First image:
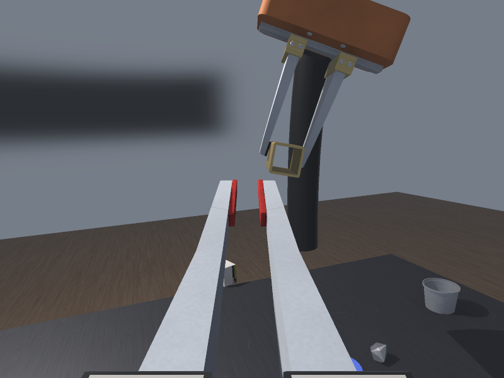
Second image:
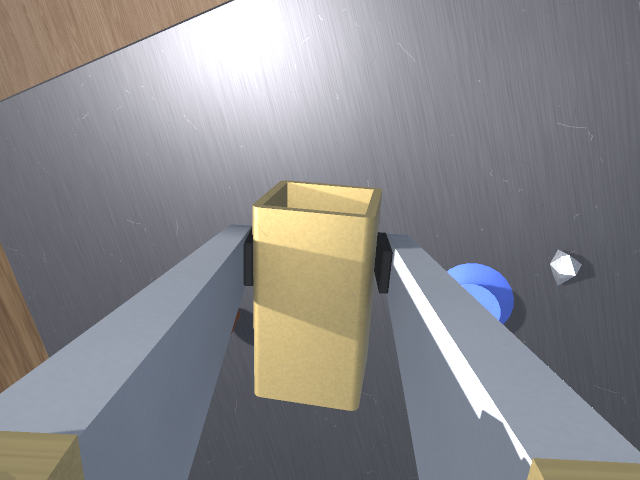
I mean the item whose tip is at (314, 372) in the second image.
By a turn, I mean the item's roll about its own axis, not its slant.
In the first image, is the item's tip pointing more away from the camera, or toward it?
Toward
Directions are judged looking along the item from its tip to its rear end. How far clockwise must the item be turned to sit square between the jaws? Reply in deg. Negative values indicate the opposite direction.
+9.5
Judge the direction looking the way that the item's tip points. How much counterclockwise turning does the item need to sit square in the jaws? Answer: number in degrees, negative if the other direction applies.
+9.5
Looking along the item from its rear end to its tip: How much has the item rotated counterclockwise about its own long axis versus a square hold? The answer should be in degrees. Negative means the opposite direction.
-9.5
